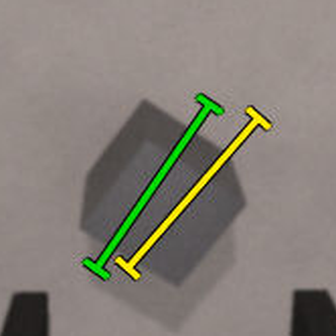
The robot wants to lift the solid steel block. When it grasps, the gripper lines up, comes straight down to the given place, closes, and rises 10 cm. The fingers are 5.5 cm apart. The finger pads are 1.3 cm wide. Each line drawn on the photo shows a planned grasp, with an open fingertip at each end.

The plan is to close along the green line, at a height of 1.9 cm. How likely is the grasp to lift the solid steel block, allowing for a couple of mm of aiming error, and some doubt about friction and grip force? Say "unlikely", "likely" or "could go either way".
likely
